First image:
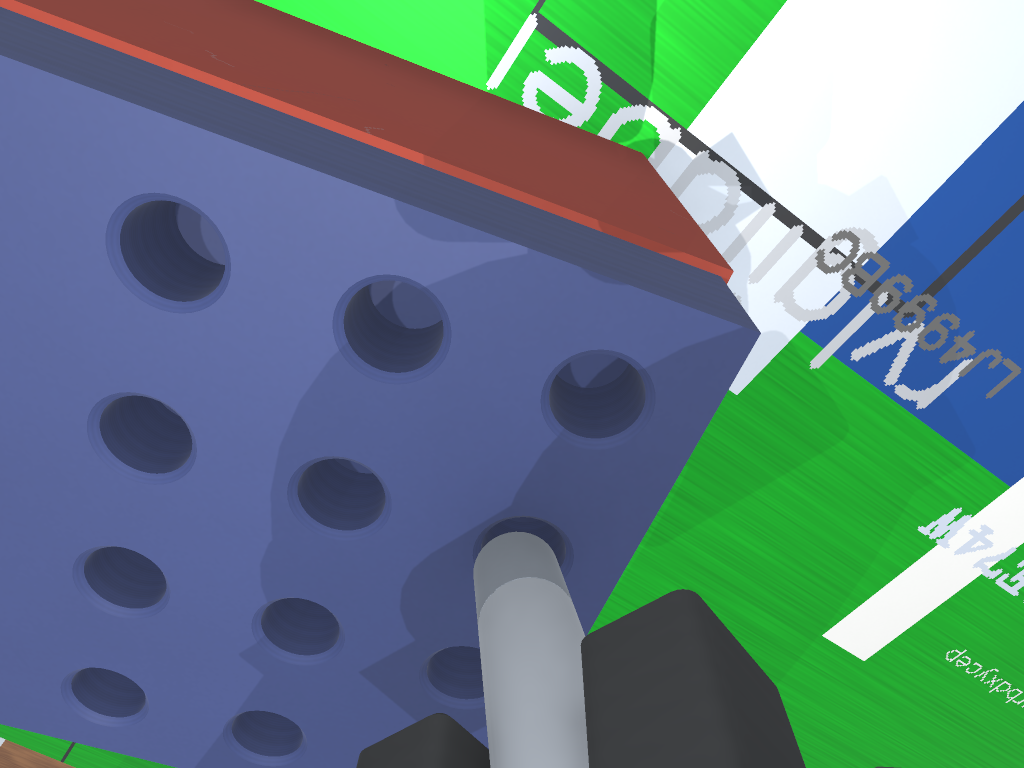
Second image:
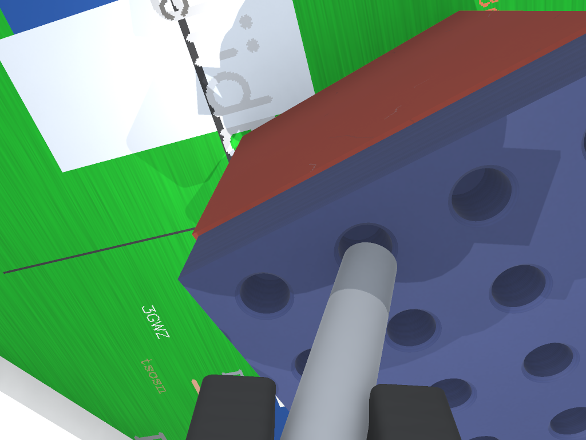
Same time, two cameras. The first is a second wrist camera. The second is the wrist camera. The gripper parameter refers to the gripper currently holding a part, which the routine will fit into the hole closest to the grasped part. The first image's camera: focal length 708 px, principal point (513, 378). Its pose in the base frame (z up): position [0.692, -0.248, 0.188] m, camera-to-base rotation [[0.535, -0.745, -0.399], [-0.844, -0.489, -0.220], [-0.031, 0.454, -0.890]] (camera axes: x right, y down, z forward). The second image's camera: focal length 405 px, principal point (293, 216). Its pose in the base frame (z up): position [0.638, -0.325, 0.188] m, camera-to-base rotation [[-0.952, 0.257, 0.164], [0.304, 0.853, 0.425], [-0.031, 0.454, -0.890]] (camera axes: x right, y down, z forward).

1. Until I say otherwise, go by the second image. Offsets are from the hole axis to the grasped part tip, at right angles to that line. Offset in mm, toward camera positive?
-0.9 mm
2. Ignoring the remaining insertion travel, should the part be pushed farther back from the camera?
No.
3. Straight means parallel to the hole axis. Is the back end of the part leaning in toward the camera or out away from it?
away
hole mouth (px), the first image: (523, 556)
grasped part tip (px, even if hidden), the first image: (515, 570)
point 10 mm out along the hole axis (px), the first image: (521, 615)
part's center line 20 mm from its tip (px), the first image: (536, 661)
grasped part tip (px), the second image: (369, 262)
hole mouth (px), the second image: (365, 250)
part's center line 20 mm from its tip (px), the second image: (348, 344)
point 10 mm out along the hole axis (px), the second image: (372, 280)
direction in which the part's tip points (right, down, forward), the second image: [0.31, -0.56, 0.77]
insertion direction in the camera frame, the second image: [0.03, -0.45, 0.89]
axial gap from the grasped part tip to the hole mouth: 3.0 mm
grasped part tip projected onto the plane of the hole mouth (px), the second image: (367, 254)
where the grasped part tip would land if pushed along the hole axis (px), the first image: (516, 554)
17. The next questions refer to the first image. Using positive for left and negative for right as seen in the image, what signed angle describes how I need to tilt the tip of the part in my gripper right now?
-7°
